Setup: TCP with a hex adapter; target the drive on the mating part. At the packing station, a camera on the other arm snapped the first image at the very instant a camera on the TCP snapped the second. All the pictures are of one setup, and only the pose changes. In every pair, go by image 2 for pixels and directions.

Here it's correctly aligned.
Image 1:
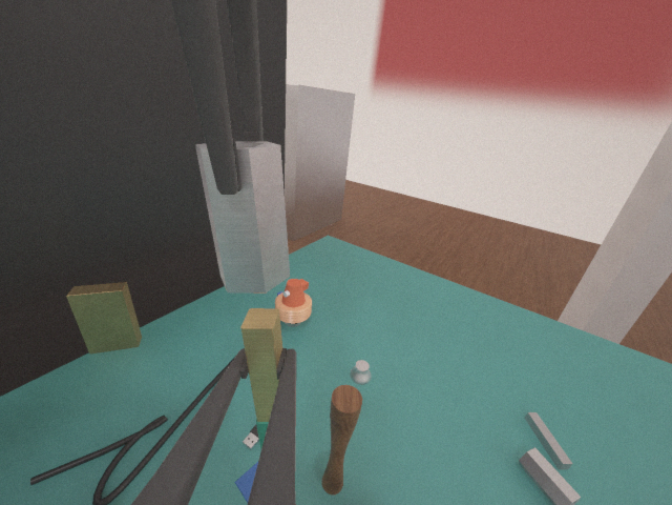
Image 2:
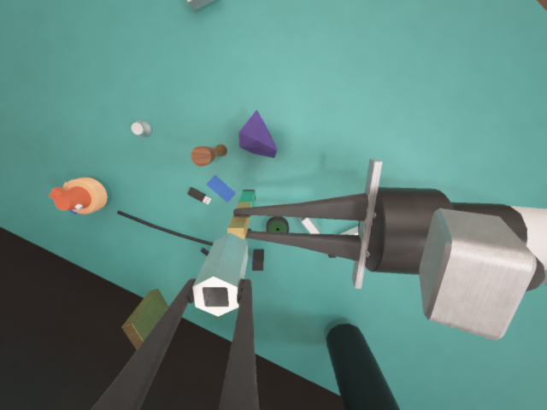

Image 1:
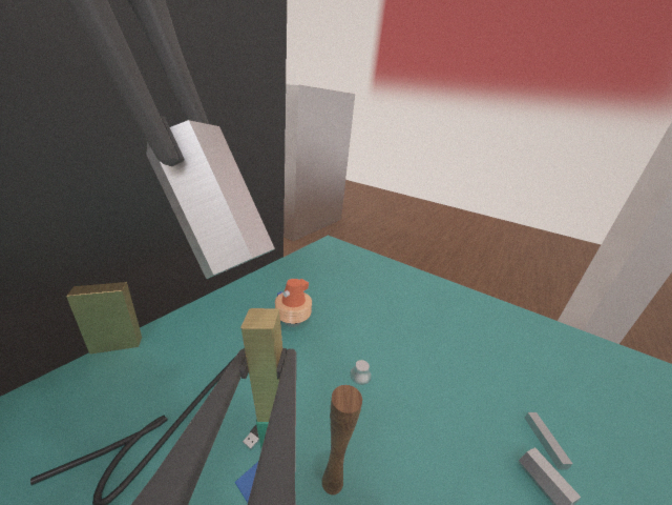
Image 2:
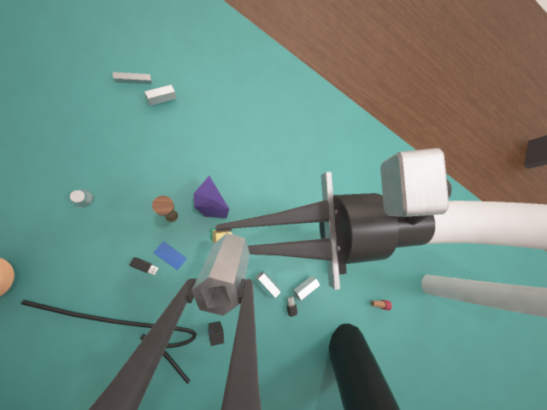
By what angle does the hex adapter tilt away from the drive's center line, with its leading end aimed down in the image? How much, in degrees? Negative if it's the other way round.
-25
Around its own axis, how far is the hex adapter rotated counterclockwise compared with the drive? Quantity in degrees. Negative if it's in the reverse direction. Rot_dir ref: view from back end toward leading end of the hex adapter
12
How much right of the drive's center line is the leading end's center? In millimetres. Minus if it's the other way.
3
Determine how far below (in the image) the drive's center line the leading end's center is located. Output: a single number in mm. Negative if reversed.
4
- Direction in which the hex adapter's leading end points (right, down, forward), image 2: [0.01, -0.37, 0.93]
